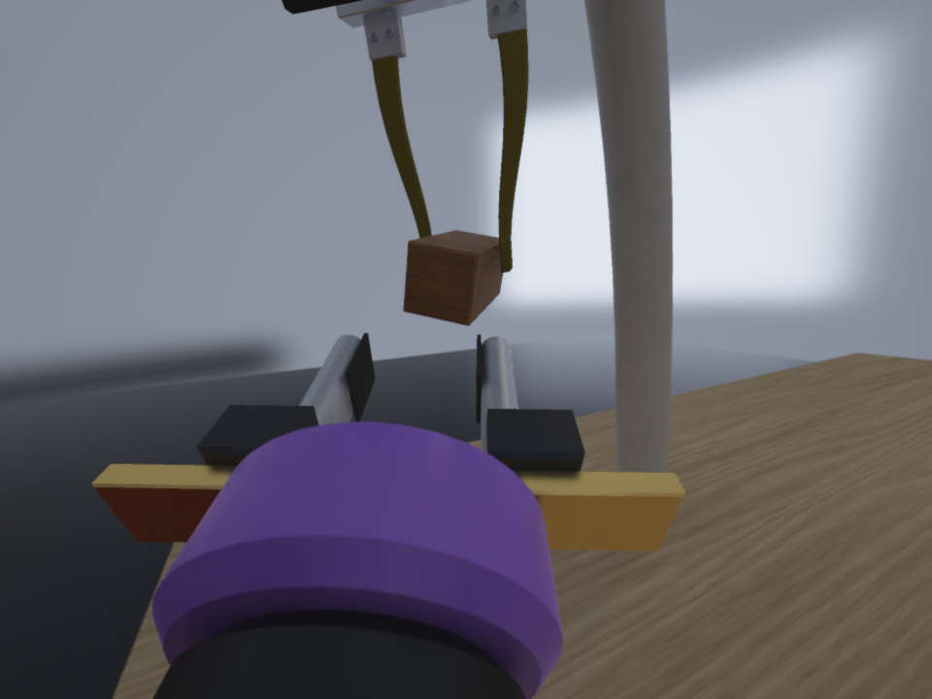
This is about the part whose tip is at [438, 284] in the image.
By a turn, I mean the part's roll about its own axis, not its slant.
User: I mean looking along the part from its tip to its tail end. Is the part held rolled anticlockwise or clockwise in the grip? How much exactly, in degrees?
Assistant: 13.2 degrees clockwise

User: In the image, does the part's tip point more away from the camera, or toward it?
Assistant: toward
